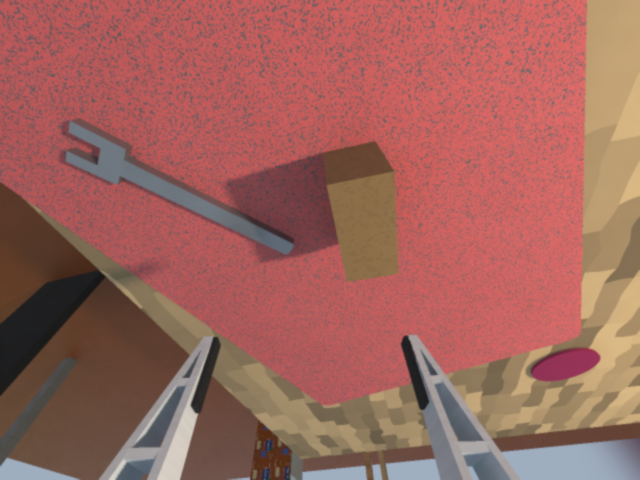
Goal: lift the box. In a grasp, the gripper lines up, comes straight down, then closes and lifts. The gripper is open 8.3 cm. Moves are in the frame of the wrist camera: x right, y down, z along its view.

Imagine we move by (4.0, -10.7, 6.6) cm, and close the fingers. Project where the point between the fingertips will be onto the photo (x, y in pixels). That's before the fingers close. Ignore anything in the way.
(370, 152)

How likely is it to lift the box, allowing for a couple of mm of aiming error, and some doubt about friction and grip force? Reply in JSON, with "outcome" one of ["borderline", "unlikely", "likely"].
{"outcome": "borderline"}

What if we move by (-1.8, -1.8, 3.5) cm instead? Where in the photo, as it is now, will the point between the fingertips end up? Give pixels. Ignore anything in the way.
(283, 286)
